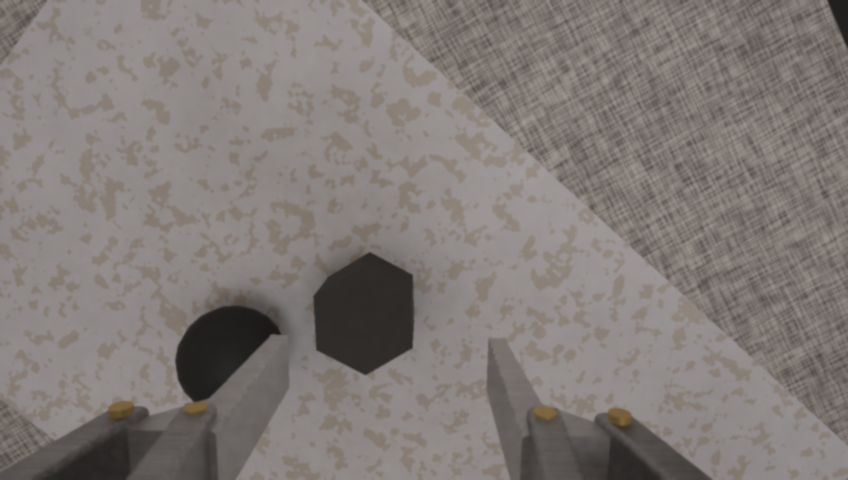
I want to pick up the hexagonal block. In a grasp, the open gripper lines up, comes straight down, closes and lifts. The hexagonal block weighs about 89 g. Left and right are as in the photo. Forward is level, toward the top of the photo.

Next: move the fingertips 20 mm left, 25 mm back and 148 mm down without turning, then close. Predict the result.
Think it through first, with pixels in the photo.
Open fingertips: [319, 305] and [422, 306]
Their height above the table: 11 mm
Way in: clear.
The fingers overlap it by 33 mm from their tips.
Width at the pads: 50 mm
Once gripped, the pads press on it head-on.
Weight: about 89 g
Center of mass: [367, 310], 1 mm horizontally from the middle of where it's gripped
The pads can hold that.
Answer: It's held firmly, and lifts cleanly.
